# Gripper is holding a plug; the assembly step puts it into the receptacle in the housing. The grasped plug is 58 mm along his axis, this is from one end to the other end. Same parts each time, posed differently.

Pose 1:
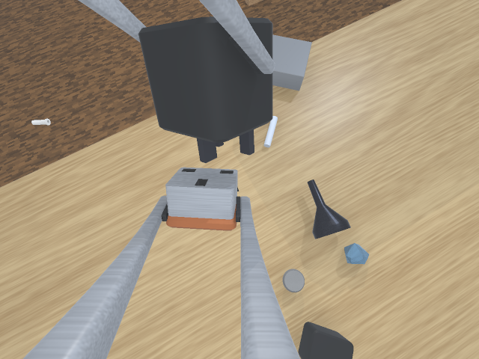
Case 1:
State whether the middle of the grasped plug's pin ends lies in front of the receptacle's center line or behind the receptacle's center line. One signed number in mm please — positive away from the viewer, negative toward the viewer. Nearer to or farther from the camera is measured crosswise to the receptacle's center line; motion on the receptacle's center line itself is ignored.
-1.8
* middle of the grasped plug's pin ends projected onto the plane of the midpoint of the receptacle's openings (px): (219, 178)
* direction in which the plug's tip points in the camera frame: [0.07, 0.88, 0.48]

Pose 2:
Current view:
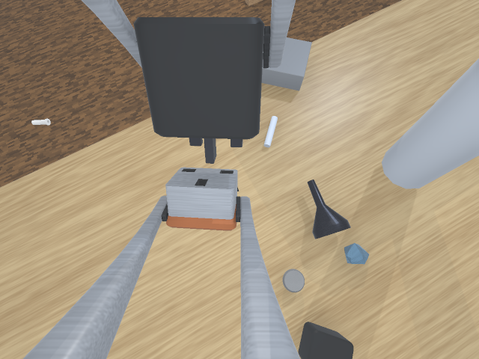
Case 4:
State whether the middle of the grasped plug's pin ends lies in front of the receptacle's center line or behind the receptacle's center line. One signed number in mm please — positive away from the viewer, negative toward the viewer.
-3.0
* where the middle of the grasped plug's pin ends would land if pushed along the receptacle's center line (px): (214, 178)
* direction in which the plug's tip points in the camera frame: [0.00, 0.85, 0.53]

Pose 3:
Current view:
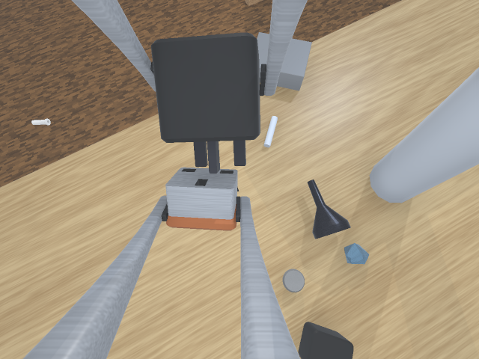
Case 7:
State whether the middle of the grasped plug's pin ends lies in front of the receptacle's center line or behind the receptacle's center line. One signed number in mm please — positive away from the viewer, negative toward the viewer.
-3.0
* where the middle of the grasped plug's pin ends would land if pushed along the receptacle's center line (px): (217, 178)
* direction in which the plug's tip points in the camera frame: [0.04, 0.97, 0.23]

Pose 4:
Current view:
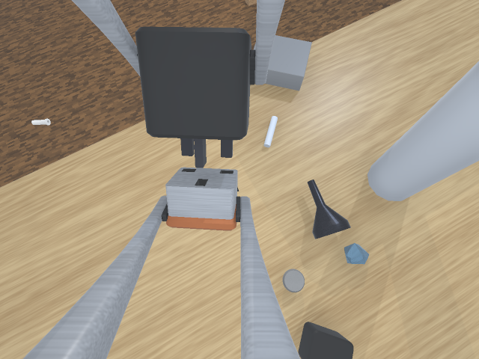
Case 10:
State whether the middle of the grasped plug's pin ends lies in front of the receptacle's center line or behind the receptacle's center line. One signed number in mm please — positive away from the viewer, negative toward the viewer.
0.0
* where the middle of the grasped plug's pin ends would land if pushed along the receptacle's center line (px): (204, 177)
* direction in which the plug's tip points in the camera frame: [-0.02, 0.93, 0.37]

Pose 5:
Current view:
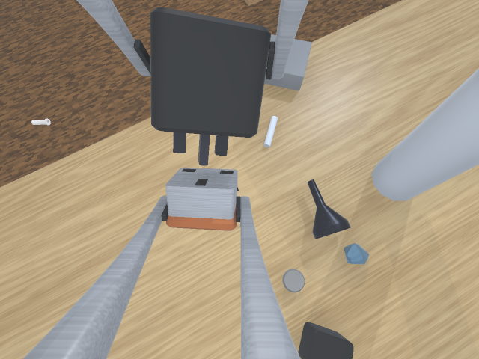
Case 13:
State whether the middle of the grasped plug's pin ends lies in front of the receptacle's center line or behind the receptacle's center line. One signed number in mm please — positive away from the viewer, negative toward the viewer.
-5.1
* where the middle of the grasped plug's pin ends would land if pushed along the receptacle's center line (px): (202, 180)
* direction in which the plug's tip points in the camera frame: [-0.11, 0.93, 0.35]

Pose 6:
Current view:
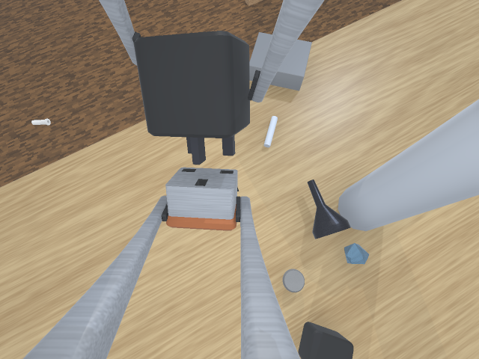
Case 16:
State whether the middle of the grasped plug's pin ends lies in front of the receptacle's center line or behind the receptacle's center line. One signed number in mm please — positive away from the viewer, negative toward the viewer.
7.4
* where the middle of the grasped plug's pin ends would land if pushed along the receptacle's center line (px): (205, 172)
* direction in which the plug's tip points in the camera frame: [0.03, 0.93, 0.37]

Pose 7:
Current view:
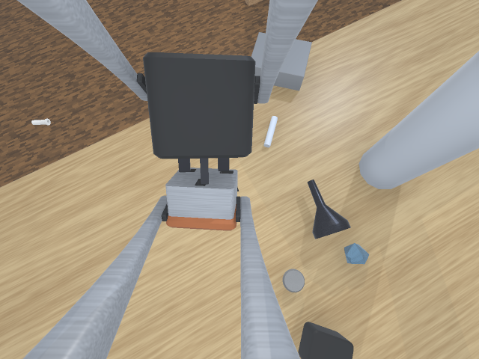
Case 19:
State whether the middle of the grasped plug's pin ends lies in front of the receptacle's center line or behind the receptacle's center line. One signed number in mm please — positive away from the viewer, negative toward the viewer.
0.1
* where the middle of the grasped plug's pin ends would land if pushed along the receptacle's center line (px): (204, 176)
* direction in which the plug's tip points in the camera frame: [-0.02, 0.93, 0.37]

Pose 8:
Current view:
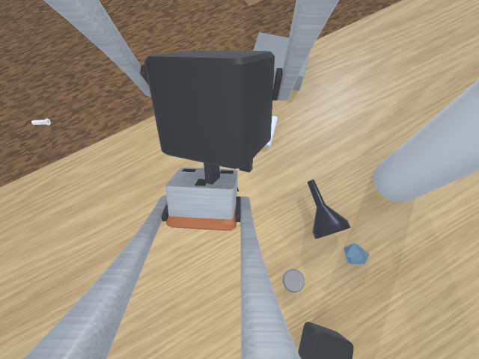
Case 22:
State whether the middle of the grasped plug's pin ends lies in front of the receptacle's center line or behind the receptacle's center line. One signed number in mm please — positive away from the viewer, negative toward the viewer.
-1.2
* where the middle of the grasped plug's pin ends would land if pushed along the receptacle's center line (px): (220, 177)
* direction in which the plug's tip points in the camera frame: [0.02, 0.86, 0.51]
